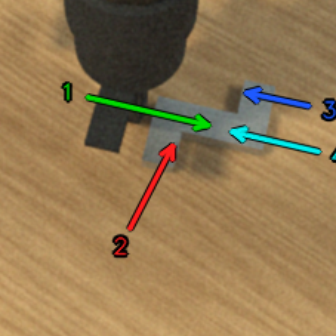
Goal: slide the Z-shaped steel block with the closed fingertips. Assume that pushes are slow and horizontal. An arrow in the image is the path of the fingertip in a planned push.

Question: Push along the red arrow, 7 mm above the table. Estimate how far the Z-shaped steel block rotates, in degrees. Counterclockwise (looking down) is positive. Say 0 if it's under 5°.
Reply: -8

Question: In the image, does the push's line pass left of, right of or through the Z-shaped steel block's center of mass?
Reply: Left of it

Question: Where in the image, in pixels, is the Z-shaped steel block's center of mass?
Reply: (209, 126)
